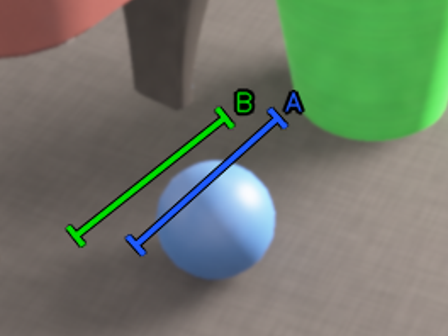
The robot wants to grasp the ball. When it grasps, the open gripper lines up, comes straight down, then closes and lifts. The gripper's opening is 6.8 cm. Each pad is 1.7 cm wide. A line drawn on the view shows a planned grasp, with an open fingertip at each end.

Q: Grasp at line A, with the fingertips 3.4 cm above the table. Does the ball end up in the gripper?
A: No.
